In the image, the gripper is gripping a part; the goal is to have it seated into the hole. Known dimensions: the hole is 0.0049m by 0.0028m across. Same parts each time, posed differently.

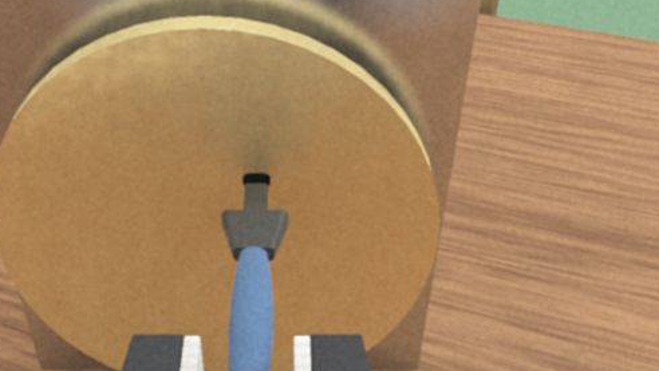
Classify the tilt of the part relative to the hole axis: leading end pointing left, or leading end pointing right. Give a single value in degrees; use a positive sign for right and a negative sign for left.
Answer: 0
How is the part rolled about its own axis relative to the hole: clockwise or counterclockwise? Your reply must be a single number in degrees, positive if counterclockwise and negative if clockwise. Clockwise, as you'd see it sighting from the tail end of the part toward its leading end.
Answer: 0
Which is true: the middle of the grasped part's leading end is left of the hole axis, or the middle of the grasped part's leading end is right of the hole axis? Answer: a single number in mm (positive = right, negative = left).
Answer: 0
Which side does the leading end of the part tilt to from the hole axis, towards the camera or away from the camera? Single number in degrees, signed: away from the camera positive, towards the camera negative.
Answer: 0
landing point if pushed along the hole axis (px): [256, 180]

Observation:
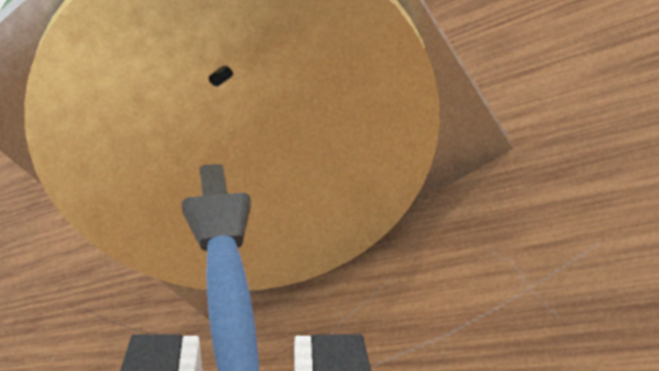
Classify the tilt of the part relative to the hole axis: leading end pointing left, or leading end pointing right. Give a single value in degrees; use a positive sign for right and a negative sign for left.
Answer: -5
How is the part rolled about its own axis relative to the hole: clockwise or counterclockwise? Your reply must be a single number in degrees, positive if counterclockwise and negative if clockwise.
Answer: -36
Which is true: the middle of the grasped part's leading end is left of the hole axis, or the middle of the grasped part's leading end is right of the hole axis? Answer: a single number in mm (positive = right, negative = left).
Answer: -2
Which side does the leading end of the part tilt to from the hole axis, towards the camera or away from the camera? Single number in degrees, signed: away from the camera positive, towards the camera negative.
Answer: -1
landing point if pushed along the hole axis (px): [212, 89]
